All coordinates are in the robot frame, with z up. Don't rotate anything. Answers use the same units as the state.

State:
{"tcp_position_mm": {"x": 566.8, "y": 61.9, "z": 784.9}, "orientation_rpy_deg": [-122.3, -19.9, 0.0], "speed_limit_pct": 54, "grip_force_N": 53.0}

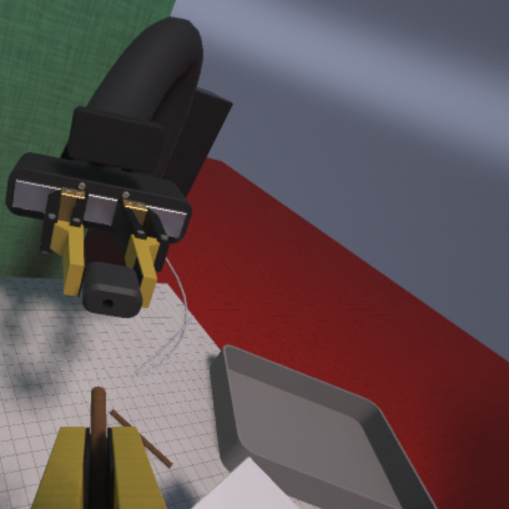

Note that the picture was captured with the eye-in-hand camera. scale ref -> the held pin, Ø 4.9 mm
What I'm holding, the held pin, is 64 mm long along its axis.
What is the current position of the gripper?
{"x": 566.8, "y": 61.9, "z": 784.9}
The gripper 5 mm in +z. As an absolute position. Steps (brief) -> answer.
Now at {"x": 566.8, "y": 61.9, "z": 784.9}
Move by {"x": 0.0, "y": 0.0, "z": 5.0}
x: 566.8 + 0.0 = 566.8
y: 61.9 + 0.0 = 61.9
z: 784.9 + 5.0 = 789.9
Answer: {"x": 566.8, "y": 61.9, "z": 789.9}
